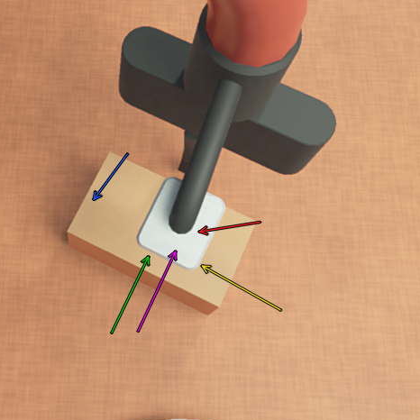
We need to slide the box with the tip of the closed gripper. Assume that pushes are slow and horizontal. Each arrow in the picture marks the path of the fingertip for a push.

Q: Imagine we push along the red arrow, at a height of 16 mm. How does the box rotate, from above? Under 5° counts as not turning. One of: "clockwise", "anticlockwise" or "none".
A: clockwise
